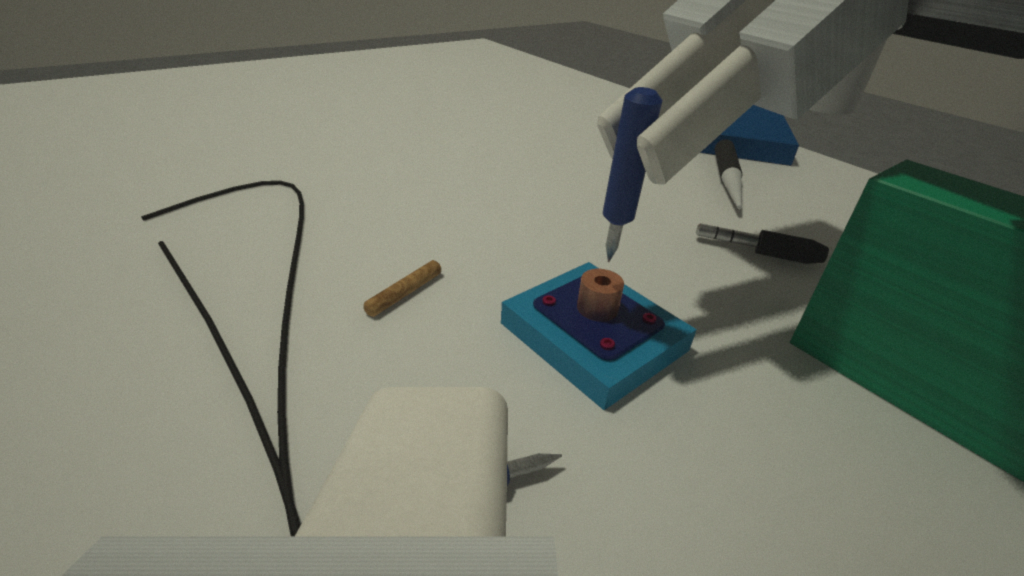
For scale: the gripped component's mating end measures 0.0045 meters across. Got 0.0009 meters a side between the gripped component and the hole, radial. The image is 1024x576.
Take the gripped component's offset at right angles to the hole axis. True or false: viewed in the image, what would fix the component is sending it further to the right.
False

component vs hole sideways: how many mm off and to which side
1 mm, right

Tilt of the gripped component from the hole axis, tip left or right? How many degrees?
left, 1°

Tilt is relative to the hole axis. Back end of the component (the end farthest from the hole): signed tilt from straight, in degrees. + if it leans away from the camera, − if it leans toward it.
-3°

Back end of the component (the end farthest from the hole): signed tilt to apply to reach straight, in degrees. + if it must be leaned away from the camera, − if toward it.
3°

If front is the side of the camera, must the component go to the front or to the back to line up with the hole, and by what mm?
To the back, 2 mm.

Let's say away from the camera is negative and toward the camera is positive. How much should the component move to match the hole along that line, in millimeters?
-2 mm
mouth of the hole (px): (602, 280)
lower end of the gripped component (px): (608, 261)
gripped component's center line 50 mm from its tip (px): (638, 122)
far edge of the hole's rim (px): (603, 276)
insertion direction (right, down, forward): [-0.05, 0.81, 0.58]
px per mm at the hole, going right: 2.8
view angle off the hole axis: 56°
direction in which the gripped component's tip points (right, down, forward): [-0.06, 0.78, 0.62]
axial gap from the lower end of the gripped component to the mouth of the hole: 10 mm
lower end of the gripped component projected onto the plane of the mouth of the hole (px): (604, 284)
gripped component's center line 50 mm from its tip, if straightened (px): (636, 119)
